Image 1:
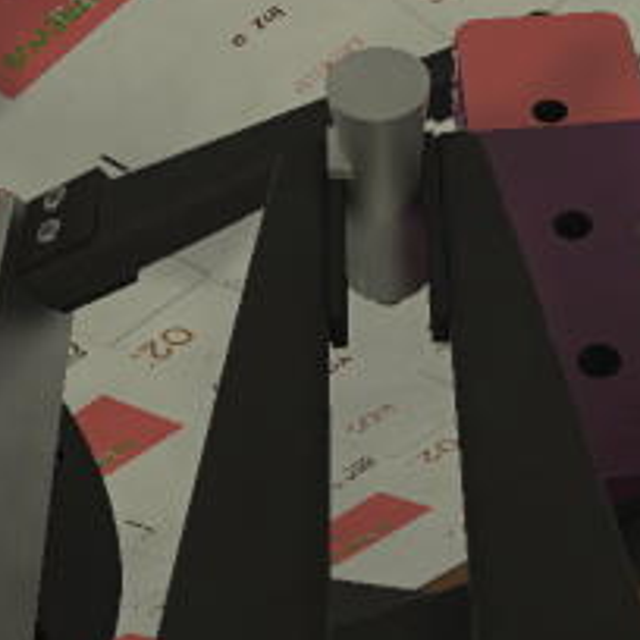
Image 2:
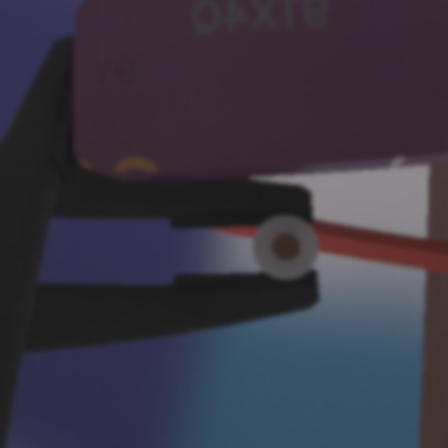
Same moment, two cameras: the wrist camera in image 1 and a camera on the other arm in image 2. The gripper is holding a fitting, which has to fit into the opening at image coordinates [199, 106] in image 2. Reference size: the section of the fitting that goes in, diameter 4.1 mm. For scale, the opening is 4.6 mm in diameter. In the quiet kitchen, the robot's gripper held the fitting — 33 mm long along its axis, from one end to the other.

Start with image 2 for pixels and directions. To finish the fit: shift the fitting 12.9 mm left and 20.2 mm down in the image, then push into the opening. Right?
Not yet. That move goes the wrong way. Swing the fitting's back end 4° right, pivoting on its leading end. Shift the fitting 12.9 mm left and 20.2 mm up in the image. Then guide it straight in.
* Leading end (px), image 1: (389,291)
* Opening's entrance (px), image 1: (599,360)
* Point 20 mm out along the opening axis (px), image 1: (616,232)
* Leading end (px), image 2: (286,247)
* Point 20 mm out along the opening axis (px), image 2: (216,124)
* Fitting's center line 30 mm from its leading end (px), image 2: (281,248)
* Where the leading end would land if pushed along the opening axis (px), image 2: (286,247)
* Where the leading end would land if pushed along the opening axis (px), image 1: (389,293)
